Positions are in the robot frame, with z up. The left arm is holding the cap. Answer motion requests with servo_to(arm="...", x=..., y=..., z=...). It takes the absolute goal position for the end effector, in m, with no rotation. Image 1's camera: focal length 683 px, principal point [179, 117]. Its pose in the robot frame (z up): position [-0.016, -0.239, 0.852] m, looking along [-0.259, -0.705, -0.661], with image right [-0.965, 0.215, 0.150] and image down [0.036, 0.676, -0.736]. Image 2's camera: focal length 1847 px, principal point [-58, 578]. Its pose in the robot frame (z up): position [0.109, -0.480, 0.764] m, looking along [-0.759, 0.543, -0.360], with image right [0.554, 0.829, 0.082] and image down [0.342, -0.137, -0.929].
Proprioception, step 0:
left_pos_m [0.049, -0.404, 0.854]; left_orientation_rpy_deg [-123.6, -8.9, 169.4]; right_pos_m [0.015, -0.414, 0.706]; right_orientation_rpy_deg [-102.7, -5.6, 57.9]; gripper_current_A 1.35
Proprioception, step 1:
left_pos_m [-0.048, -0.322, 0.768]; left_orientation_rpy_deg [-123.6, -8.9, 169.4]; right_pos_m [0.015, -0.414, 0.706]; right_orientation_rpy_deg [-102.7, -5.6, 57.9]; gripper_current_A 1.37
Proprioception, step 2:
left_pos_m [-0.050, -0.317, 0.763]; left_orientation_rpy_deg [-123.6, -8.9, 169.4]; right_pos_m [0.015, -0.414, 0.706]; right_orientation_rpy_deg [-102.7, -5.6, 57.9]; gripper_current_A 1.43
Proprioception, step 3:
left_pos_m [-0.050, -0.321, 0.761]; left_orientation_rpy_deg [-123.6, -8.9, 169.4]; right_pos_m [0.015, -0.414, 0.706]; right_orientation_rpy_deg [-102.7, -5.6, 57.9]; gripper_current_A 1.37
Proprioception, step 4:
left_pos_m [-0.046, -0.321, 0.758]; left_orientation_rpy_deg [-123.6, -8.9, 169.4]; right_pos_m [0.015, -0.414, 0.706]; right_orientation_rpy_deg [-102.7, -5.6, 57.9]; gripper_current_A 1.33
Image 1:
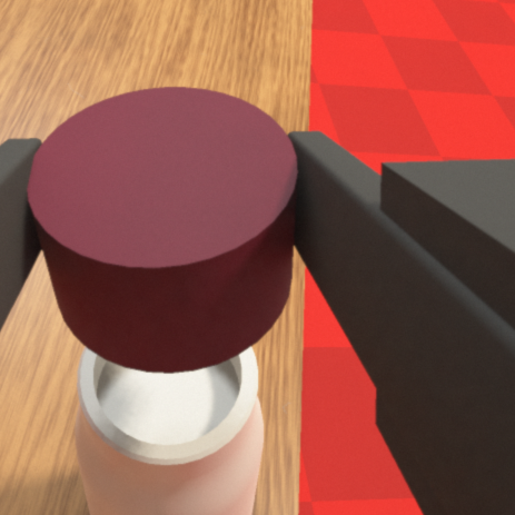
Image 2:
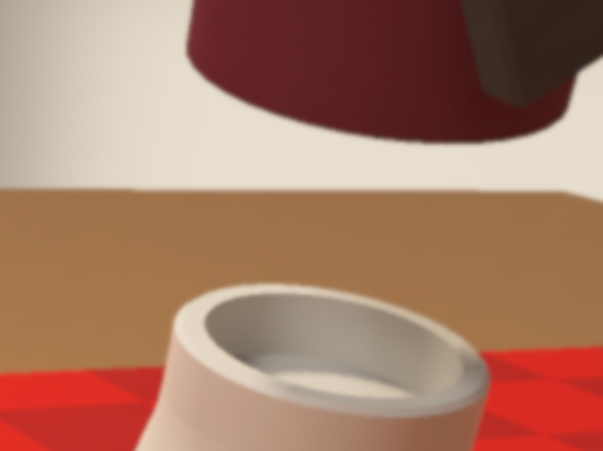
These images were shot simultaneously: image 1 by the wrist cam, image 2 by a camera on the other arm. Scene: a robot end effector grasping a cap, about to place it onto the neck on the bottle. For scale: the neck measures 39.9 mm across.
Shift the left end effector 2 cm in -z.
servo_to(arm="left", x=-0.046, y=-0.321, z=0.738)

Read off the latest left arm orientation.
[-123.6, -8.9, 169.4]

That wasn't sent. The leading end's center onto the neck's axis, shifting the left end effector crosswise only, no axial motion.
servo_to(arm="left", x=-0.044, y=-0.320, z=0.758)
